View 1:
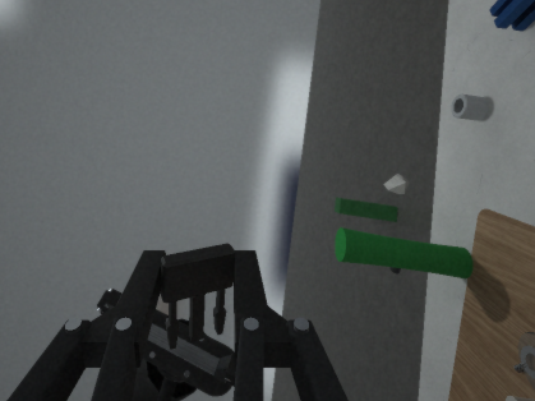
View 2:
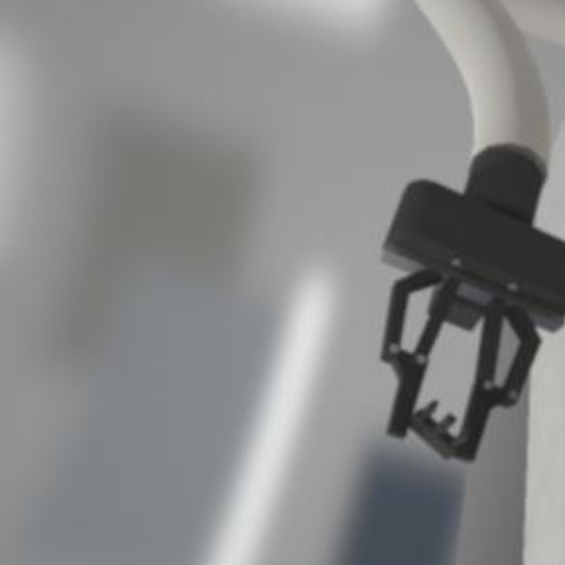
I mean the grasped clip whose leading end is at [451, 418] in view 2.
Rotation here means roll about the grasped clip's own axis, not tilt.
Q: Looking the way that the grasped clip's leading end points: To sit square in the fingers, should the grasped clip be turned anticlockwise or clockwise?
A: clockwise
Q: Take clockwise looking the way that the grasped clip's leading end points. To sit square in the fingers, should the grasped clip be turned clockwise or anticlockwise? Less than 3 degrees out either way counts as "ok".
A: clockwise
